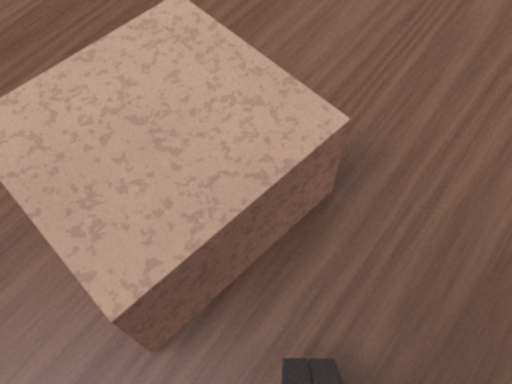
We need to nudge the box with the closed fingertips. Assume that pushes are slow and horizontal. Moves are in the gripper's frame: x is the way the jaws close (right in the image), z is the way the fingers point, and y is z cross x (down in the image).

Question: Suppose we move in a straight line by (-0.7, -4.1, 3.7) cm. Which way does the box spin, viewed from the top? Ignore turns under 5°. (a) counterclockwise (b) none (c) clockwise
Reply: a
